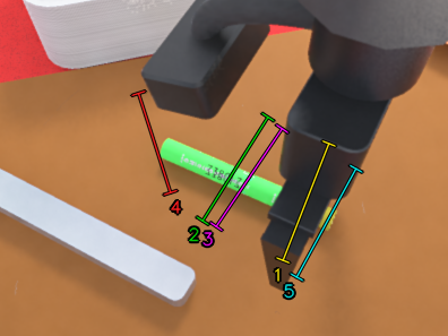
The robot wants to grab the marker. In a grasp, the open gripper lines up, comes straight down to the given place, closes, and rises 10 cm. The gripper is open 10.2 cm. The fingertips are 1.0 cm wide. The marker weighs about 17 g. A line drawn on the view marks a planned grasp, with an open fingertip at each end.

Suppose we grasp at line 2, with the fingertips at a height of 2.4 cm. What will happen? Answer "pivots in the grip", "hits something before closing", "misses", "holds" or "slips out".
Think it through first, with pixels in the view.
Open fingertips: (202, 220) and (267, 117)
Way in: clear.
Between the pads: nothing. They close 0.8 cm short of it.
Answer: misses
